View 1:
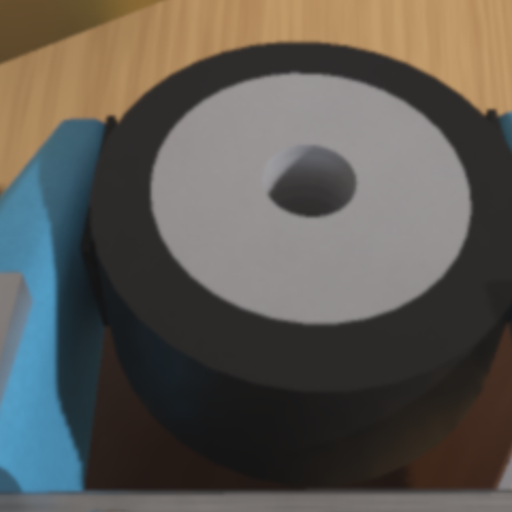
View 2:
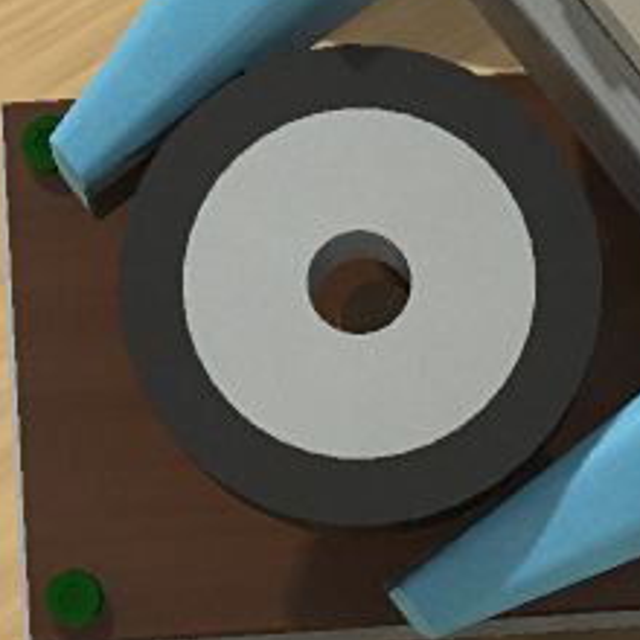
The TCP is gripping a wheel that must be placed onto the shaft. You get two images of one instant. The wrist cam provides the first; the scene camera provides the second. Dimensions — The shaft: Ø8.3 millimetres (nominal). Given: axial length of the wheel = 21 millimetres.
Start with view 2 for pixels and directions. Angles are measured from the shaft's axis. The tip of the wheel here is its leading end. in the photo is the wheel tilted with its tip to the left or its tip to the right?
right

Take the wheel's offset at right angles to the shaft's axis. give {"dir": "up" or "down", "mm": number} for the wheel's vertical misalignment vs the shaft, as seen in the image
{"dir": "up", "mm": 1}

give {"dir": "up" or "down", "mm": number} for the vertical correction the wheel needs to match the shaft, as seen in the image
{"dir": "down", "mm": 1}

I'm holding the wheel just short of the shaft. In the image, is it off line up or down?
up

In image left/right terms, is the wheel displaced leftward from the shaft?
Yes
